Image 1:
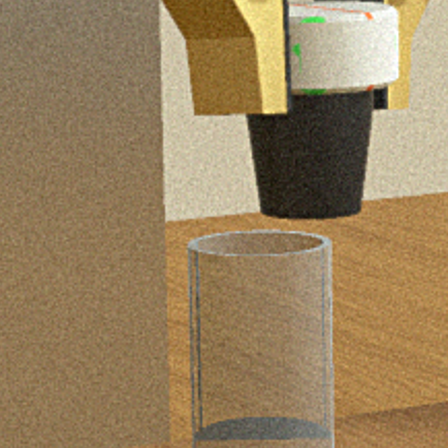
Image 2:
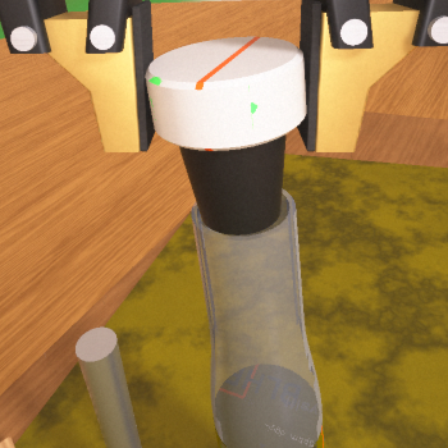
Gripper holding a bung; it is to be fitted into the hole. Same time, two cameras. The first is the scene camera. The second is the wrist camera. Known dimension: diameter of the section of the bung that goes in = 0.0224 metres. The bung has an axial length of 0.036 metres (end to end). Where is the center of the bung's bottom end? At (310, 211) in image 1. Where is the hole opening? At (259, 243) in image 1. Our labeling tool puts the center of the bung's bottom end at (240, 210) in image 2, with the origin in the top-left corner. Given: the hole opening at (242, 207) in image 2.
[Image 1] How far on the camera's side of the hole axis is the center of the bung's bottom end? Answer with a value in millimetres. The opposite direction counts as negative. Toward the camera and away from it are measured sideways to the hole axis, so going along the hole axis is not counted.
6
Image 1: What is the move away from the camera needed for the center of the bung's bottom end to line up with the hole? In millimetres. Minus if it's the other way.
6
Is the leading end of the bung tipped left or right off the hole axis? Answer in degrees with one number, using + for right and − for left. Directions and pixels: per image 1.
0
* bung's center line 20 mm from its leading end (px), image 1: (309, 98)
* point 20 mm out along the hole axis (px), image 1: (257, 132)
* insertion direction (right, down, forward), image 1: [0.03, 0.98, 0.17]
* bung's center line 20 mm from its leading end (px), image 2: (230, 129)
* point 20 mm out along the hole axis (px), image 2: (233, 135)
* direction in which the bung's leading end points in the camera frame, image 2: [0.15, 0.92, 0.35]
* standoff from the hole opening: 7 mm
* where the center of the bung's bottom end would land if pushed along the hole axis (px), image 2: (243, 235)
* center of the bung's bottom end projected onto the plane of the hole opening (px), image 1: (311, 248)
